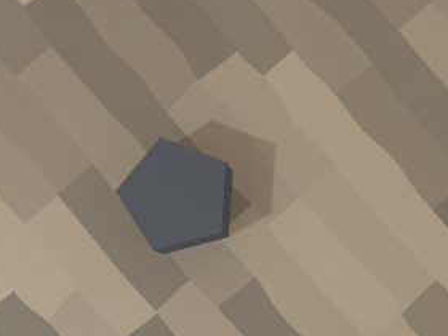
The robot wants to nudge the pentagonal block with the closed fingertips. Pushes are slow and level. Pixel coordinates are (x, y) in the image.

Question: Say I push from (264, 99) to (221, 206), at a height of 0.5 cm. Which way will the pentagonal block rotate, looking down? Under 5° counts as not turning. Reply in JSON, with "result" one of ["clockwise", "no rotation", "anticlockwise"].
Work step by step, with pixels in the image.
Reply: In the image, it goes mostly down.
The center of mass is at (180, 197).
The push's line passes right of the center of mass.
Pushing down, right of the center of mass, turns it clockwise.
Answer: {"result": "clockwise"}
